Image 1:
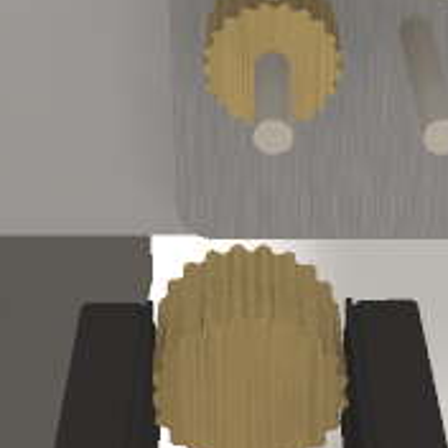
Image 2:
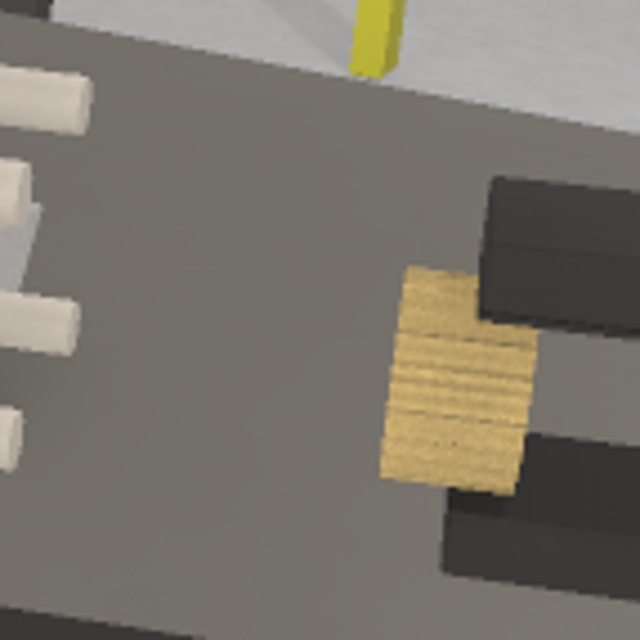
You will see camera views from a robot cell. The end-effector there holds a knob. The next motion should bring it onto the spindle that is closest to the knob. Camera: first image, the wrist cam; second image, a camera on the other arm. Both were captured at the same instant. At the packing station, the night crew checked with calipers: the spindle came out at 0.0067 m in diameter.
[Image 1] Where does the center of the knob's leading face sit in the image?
[248, 320]
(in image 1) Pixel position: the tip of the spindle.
[273, 137]
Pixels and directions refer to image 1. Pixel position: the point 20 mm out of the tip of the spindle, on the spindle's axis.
[273, 200]
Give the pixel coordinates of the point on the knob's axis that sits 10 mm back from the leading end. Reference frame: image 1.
[248, 366]
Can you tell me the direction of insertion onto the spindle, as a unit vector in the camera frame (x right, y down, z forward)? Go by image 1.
[0.01, -0.44, 0.90]
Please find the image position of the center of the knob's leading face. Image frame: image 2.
[393, 372]
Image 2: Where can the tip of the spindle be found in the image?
[73, 328]
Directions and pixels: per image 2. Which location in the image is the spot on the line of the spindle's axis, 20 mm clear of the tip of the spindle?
[234, 351]
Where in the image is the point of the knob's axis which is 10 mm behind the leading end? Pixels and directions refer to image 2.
[474, 382]
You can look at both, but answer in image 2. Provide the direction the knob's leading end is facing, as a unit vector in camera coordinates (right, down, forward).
[-0.98, -0.13, 0.16]
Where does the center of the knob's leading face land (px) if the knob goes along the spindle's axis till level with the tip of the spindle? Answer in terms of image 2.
[86, 328]
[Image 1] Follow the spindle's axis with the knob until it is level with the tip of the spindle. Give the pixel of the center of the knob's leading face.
[251, 178]
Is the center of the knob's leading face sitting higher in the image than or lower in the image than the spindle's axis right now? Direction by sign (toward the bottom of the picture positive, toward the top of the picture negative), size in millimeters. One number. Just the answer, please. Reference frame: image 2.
-0.3
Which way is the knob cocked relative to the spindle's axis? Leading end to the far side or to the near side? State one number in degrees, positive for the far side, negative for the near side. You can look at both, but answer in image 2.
0.7
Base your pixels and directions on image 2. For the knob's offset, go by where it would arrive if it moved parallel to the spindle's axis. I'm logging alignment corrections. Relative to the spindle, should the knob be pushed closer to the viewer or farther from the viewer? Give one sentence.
It should be pushed closer to the viewer.
